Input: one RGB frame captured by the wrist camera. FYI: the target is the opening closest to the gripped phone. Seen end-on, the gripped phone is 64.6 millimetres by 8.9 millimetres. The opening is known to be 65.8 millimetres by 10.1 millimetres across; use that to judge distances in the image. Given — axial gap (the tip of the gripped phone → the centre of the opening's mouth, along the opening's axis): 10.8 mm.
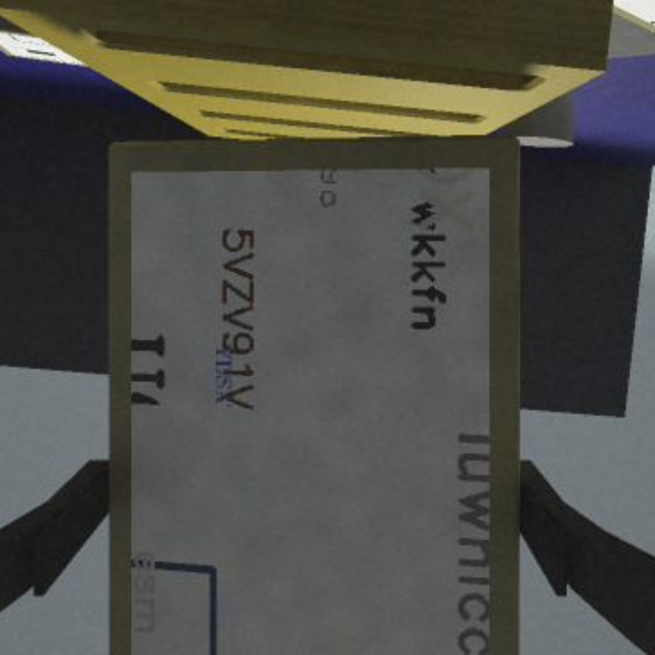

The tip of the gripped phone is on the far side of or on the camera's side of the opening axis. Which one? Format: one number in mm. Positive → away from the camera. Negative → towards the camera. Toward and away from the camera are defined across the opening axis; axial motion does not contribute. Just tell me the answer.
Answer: +8.1
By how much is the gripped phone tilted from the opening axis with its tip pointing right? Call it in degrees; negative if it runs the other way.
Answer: -5.9
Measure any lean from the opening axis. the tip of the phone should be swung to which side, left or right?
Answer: right
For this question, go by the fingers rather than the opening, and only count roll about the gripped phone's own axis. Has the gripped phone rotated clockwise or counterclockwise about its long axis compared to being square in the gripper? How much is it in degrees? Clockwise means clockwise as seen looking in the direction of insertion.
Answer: 8.6° counterclockwise
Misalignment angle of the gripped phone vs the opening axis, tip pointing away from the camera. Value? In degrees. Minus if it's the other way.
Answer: +1.2
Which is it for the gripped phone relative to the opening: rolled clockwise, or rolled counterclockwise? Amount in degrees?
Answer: 8.6° counterclockwise
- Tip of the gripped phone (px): (308, 141)
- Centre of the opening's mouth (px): (310, 61)
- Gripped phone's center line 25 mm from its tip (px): (308, 297)
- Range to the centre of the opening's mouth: 9.8 cm
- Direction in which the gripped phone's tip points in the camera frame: [0.00, -1.00, 0.00]
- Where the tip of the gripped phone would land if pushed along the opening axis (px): (315, 73)
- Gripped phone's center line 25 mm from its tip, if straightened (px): (292, 296)
